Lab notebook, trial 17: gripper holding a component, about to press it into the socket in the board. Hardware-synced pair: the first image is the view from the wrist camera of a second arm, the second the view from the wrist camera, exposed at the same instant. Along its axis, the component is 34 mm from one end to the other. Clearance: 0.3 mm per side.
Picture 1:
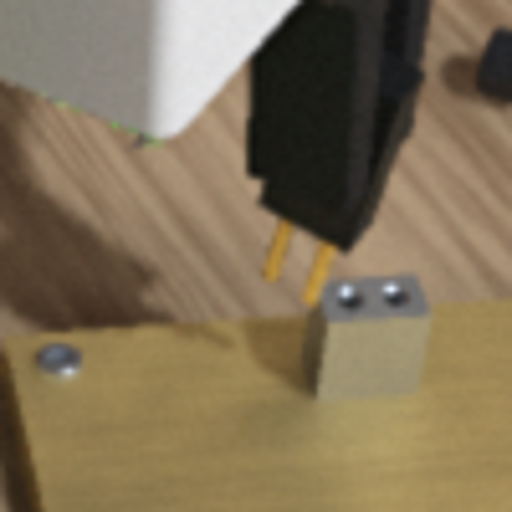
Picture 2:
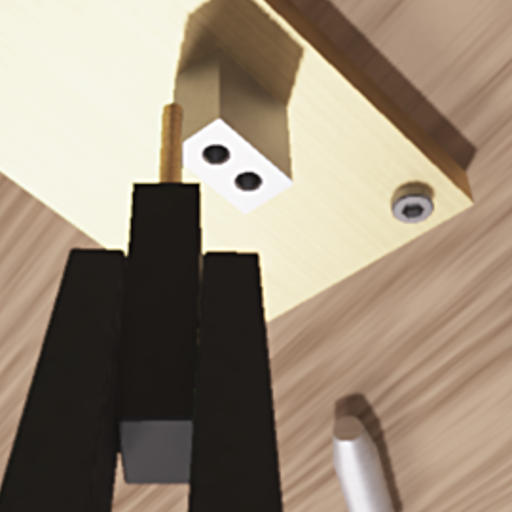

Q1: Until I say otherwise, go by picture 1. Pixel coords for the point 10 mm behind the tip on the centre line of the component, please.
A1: [311, 224]
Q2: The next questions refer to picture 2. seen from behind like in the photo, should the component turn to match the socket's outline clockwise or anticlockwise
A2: anticlockwise
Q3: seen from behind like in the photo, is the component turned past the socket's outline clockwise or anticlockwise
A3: clockwise
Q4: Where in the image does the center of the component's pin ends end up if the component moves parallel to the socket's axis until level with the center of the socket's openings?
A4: [173, 113]
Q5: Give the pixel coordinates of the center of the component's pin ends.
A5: [173, 127]
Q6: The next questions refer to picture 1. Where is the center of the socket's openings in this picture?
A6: [372, 298]
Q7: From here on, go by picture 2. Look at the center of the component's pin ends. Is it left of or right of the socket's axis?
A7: Left
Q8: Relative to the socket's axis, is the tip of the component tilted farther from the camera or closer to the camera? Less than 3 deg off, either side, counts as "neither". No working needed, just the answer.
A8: Closer
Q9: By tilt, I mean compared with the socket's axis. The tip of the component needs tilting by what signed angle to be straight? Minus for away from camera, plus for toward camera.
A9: -7.5°
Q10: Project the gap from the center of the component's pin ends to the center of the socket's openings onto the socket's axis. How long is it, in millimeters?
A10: 2 mm
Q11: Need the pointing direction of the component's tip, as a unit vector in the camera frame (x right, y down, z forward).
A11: [-0.01, -0.73, 0.69]
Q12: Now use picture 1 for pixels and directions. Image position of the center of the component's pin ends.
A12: [290, 286]
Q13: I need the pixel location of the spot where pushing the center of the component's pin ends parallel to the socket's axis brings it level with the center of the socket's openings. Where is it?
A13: [288, 301]
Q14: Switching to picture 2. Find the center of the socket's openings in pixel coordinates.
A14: [232, 168]
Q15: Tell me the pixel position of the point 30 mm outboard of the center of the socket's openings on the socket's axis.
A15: [235, 411]
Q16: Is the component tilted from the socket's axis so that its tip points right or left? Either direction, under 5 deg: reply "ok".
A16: ok
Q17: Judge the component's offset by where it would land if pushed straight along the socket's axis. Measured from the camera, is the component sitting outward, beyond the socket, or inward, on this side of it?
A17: Inward
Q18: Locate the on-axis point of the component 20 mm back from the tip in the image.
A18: [165, 299]
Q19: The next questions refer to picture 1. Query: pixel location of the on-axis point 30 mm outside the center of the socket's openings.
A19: [410, 87]
